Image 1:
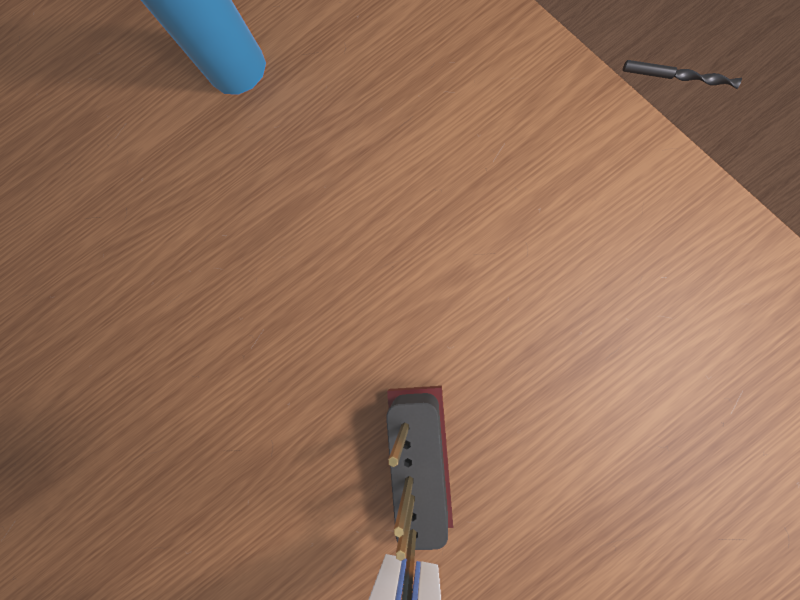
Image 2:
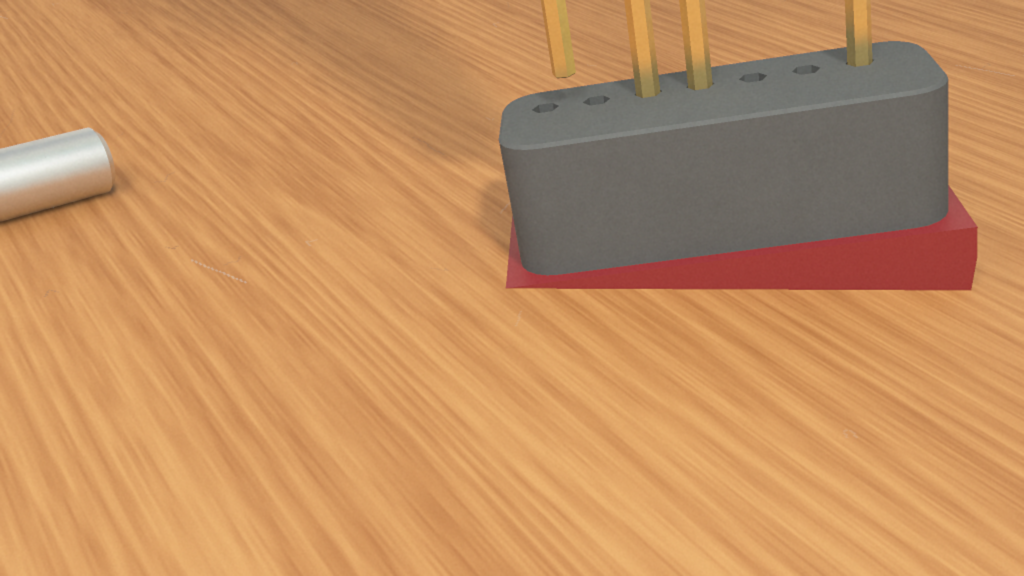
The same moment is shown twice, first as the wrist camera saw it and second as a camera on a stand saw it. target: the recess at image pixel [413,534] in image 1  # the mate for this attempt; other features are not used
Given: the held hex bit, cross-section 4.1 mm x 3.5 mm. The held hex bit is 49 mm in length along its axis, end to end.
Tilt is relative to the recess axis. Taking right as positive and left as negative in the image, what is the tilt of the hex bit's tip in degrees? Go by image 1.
-2°

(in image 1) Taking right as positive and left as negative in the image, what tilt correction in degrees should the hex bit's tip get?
2°

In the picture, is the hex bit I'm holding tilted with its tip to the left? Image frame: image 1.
Yes

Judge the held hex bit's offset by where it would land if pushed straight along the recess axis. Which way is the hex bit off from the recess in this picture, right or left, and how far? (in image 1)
Left, 0.7 mm

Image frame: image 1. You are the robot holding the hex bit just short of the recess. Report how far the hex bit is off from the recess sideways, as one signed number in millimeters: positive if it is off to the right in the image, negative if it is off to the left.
-0.7 mm

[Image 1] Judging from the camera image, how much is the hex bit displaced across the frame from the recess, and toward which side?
0.7 mm toward the left

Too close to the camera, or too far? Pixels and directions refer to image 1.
Too close.

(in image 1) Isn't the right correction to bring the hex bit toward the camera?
No

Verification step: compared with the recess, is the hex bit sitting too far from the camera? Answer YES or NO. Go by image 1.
NO

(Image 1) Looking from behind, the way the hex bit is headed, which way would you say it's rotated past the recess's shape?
Clockwise.

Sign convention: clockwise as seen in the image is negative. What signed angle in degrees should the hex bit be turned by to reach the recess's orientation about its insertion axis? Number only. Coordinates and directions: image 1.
12

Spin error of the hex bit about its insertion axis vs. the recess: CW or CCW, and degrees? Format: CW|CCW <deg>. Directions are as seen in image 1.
CW 12
